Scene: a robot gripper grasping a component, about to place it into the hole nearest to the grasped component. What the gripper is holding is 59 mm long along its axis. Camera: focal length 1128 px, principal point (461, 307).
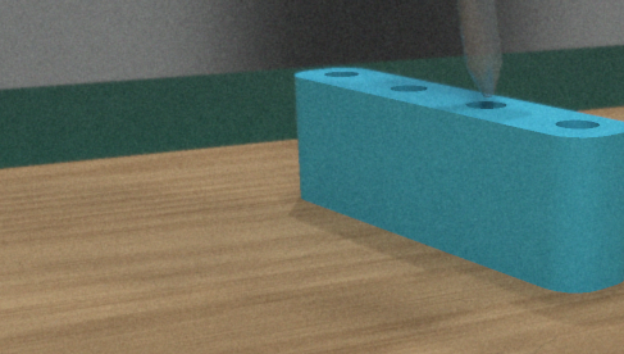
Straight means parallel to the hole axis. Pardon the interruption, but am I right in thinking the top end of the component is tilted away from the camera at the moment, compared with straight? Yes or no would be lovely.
Yes

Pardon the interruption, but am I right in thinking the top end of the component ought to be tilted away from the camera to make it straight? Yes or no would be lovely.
No

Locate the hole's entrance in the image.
(486, 105)

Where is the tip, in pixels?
(488, 96)

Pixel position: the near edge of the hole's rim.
(486, 108)

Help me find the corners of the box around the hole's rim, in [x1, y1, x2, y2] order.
[466, 101, 506, 108]

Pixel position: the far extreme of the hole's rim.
(486, 101)

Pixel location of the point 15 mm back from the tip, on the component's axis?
(481, 45)

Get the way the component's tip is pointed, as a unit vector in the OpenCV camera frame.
[0.15, 0.96, 0.25]

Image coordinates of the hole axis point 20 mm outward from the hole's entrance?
(487, 35)

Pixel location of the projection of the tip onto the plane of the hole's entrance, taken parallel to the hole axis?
(488, 105)

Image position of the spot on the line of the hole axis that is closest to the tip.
(486, 96)
